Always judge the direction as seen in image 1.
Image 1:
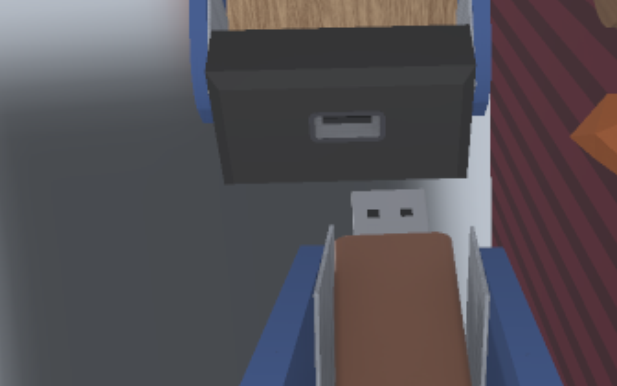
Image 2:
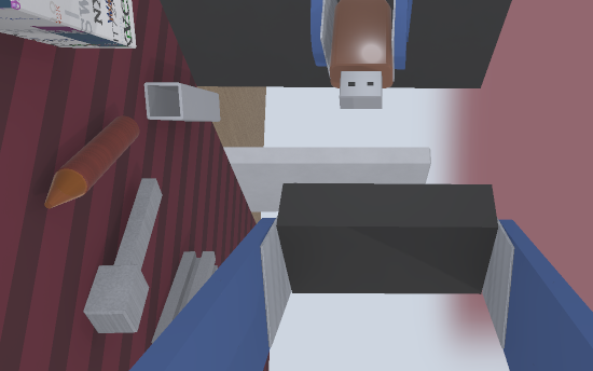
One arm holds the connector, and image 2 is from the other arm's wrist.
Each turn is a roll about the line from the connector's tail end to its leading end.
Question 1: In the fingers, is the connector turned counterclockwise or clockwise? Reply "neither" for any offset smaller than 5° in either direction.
neither
